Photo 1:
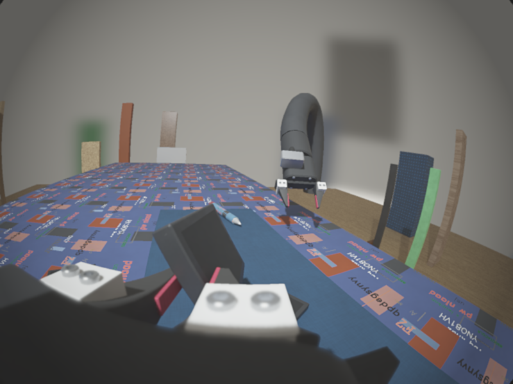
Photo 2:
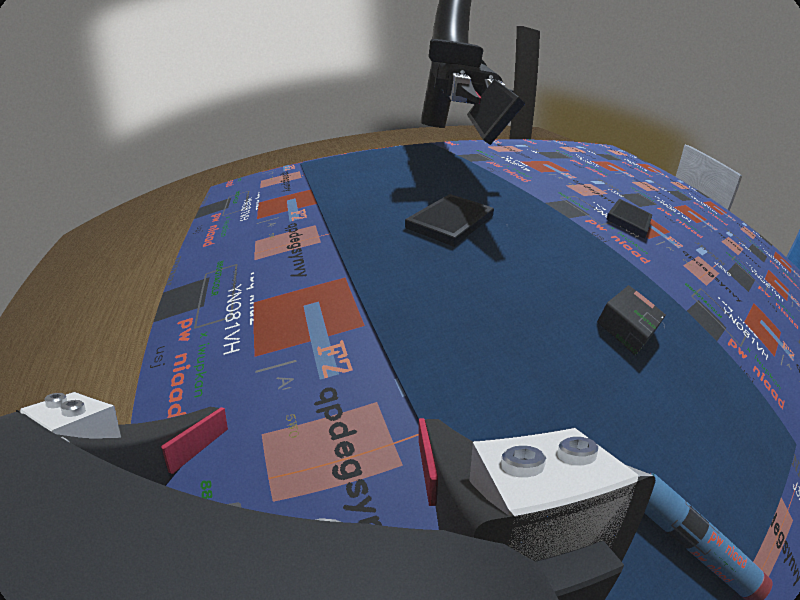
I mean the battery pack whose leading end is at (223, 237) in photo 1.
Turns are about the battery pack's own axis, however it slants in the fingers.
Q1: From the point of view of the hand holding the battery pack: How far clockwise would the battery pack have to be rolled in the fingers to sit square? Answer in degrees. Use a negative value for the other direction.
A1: 26
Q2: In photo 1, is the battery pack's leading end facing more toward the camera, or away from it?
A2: Away
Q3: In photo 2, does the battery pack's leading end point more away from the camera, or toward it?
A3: Toward
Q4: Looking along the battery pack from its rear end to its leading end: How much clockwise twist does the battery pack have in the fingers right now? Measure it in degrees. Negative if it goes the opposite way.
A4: -26
